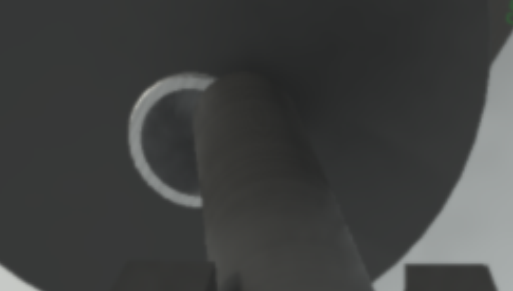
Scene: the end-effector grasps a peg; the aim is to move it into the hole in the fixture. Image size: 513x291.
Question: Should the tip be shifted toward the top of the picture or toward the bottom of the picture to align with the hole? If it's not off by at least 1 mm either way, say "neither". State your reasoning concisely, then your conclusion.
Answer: Tip at [246, 125], hole at [195, 144]
Gap along the axis ≈ 4.3 mm
Pushed straight in, it lands at [248, 121]
Its miss has a component of 21.9 px toward the top of the picture
Scale that way ≈ 4.61 px/mm
Offset = 21.9 / 4.61 = 4.8 mm
Final answer: Down

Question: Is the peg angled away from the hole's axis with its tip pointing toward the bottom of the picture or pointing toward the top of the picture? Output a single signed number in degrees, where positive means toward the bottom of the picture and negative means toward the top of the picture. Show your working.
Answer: Tip at [246, 125]
50 mm back along its center line: [270, 215]
If it were straight, that would be at [215, 184]
The difference has a component of 34.2 px toward the bottom of the picture
At about 5.82 px/mm, that's 34.2 / 5.82 = 5.9 mm
Its tail end leans asin(5.9 / 50) = 7° that way, so its tip points toward the top of the picture
Final answer: -7

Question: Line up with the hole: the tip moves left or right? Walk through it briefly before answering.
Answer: Tip at [246, 125], hole at [195, 144]
Gap along the axis ≈ 4.3 mm
Pushed straight in, it lands at [248, 121]
Its miss has a component of 55.3 px right
Scale that way ≈ 4.56 px/mm
Offset = 55.3 / 4.56 = 12.1 mm
Final answer: Left

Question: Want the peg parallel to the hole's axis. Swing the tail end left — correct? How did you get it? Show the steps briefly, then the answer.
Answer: Tip at [246, 125]
50 mm back along its center line: [270, 215]
If it were straight, that would be at [215, 184]
The difference has a component of 51.6 px right
At about 5.95 px/mm, that's 51.6 / 5.95 = 8.7 mm
Its tail end leans asin(8.7 / 50) = 10° that way, so its tip points left
Final answer: Yes
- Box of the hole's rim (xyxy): [140, 88, 249, 196]
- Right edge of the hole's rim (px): [249, 143]
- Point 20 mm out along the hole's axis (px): [180, 165]
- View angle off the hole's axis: 15 degrees
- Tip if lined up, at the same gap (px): [192, 148]
